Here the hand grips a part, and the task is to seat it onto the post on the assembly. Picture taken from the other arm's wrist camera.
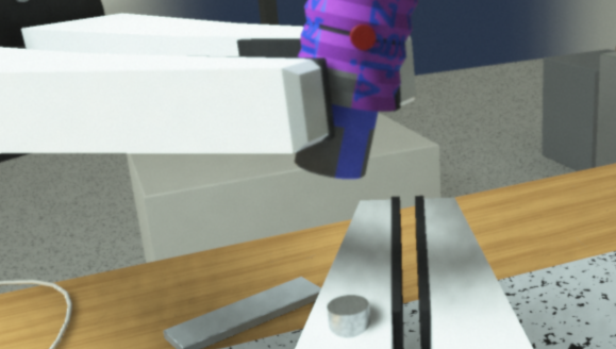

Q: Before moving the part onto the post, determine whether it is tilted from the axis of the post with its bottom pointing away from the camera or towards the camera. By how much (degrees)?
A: towards, 4°

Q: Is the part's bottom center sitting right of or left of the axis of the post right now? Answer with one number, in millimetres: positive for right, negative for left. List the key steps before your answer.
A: Bottom at (329, 168), post at (347, 304)
Gap along the axis ≈ 26.7 mm
Pushed straight on, it lands at (341, 303)
Its miss has a component of 6.4 px left
Scale that way ≈ 5.36 px/mm
Offset = 6.4 / 5.36 = 1.2 mm
Final answer: -1.2

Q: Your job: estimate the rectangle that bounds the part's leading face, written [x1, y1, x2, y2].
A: [294, 158, 365, 179]

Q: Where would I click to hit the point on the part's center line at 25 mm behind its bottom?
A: (357, 27)

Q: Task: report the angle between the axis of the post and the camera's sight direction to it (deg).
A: 61°

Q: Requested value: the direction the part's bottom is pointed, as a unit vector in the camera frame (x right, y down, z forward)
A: [-0.21, 0.95, 0.22]

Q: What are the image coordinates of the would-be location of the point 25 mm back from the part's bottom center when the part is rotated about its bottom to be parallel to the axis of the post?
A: (317, 25)

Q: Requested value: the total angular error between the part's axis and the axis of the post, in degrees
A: 16°
